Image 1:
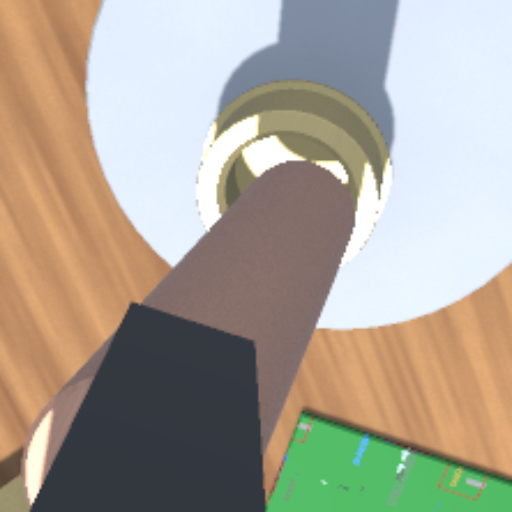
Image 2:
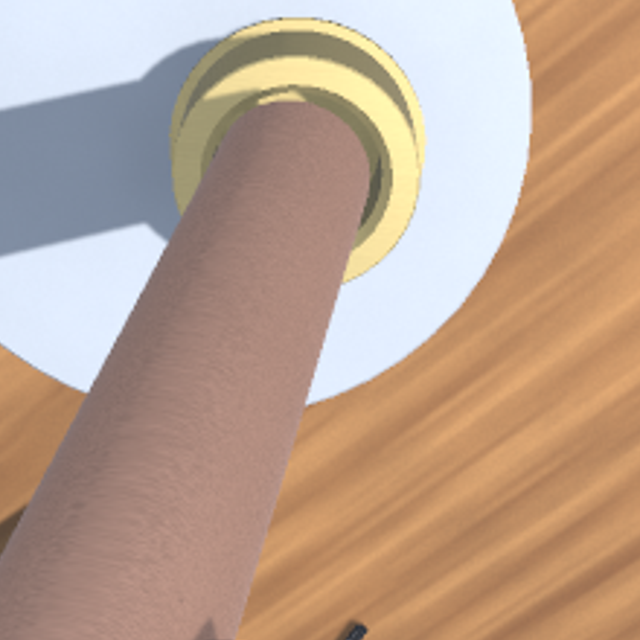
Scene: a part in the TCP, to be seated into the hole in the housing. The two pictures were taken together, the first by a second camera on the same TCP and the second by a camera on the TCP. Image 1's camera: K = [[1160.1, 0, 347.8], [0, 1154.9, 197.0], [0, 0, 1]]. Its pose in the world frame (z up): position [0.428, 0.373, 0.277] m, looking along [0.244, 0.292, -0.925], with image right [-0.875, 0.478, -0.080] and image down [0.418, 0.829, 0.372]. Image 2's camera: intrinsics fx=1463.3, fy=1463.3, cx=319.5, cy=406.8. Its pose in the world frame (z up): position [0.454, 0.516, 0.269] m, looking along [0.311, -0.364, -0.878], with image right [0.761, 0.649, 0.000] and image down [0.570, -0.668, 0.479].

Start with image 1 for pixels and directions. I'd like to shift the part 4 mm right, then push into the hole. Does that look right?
Not yet. That move goes the wrong way. Swing the part's tail end 4 deg right and 9 deg to the far side, pivoting on its leading end. Move the part 4 mm left. Then push it straight in.
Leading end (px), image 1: (298, 216)
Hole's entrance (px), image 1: (286, 198)
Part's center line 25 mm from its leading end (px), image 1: (282, 242)
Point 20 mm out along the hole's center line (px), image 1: (275, 231)
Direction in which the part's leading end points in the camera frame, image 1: [0.10, -0.21, 0.97]
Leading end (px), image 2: (293, 173)
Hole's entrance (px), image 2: (296, 179)
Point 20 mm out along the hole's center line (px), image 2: (294, 221)
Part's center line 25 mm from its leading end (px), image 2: (266, 239)
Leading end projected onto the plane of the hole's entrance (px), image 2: (294, 158)
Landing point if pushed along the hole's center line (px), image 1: (302, 202)
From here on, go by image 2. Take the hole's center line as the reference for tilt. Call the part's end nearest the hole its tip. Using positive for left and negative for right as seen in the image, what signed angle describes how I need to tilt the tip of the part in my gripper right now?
9°
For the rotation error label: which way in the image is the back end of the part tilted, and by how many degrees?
Left, 9°
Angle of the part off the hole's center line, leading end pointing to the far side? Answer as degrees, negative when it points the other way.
-5
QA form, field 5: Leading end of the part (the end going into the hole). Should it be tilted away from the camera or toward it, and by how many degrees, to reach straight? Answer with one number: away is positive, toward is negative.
5°
